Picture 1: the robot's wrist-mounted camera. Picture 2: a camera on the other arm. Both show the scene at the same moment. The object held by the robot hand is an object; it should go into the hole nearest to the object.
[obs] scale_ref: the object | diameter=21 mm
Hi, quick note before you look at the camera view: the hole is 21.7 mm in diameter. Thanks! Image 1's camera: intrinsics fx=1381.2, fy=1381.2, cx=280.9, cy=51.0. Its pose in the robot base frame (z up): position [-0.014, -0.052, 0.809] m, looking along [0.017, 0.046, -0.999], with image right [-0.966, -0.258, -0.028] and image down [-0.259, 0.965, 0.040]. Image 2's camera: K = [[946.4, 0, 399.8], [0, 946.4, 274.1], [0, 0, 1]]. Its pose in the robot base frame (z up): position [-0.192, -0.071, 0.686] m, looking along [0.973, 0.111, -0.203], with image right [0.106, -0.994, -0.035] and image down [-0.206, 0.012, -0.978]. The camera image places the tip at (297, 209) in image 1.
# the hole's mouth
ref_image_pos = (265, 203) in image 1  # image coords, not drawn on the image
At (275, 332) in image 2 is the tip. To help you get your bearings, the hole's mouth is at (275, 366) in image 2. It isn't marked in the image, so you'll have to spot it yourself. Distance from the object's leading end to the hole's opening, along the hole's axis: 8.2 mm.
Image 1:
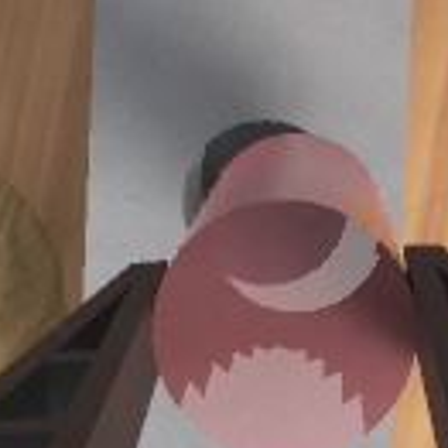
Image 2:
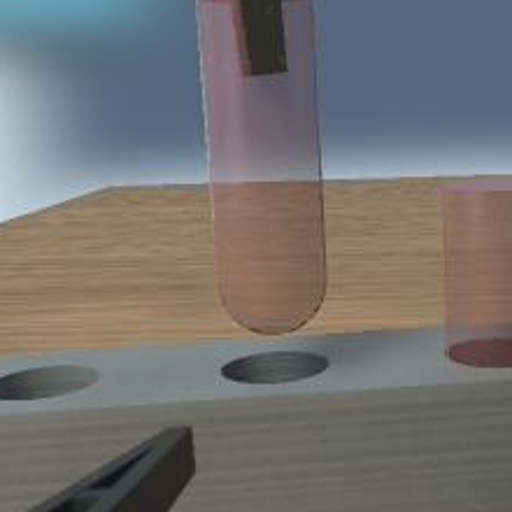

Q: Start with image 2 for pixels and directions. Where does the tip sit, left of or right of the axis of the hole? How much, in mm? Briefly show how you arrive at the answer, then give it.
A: Tip at (275, 332), hole at (275, 366)
Gap along the axis ≈ 8.2 mm
Pushed straight in, it lands at (278, 373)
Its miss has a component of 2.8 px right
Scale that way ≈ 5.1 px/mm
Offset = 2.8 / 5.1 = 0.5 mm
=> 0.5 mm right

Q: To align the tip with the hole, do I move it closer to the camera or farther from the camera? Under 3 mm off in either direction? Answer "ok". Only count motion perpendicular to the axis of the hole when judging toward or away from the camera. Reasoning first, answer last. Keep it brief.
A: Tip at (275, 332), hole at (275, 366)
Gap along the axis ≈ 8.2 mm
Pushed straight in, it lands at (278, 373)
Its miss has a component of 6.4 px closer to the camera
Scale that way ≈ 1.49 px/mm
Offset = 6.4 / 1.49 = 4.3 mm
=> farther
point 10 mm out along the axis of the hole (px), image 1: (261, 215)
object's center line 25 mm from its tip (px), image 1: (293, 245)
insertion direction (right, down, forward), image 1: [0.03, -0.04, 1.00]
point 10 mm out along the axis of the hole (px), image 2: (272, 318)
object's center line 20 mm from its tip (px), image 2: (269, 230)
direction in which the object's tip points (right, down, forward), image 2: [0.03, 0.98, 0.20]
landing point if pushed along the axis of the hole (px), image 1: (298, 199)
